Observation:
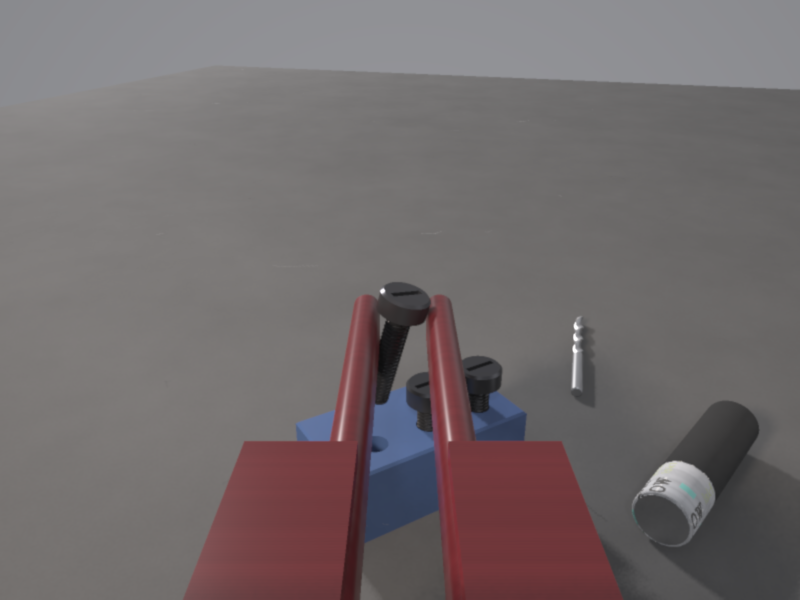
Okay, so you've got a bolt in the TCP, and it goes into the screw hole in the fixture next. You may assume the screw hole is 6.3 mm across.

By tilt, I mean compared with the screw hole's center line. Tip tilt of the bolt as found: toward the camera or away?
As found, the tip is tilted 3° away from the camera.

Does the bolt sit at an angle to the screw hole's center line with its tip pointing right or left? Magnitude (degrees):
14° left

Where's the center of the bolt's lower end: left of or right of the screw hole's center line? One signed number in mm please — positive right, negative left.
0.3

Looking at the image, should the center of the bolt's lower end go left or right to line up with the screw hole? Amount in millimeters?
0.3 mm left

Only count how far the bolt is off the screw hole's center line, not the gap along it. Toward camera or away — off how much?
4.9 mm away from the camera.

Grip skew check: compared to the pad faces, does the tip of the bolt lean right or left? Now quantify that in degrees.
14° left

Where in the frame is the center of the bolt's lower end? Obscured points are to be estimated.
(376,397)

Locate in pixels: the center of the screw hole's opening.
(375,444)

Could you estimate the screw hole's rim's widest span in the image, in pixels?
26

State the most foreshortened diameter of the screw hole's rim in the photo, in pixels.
16

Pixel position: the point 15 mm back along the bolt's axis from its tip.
(391,345)

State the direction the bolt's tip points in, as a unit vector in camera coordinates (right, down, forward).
[-0.25, 0.86, 0.45]

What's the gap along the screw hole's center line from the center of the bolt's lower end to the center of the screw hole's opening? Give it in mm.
9.8 mm

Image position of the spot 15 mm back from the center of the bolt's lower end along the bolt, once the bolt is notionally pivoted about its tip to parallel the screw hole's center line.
(375,342)

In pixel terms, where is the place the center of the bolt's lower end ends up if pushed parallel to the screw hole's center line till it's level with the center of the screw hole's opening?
(376,431)
